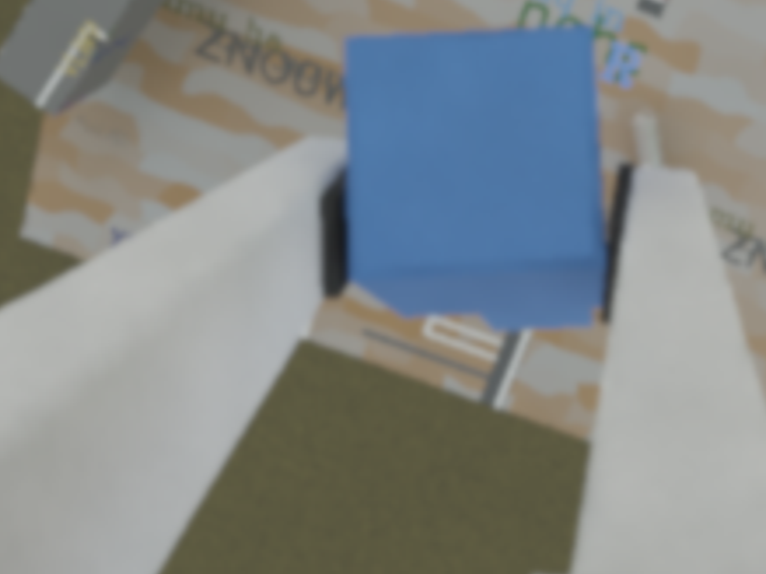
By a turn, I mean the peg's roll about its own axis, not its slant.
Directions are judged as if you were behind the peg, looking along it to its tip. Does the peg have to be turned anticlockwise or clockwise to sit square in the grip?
clockwise
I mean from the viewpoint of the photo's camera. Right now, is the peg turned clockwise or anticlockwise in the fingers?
anticlockwise
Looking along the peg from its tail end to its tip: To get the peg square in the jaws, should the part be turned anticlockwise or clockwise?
clockwise
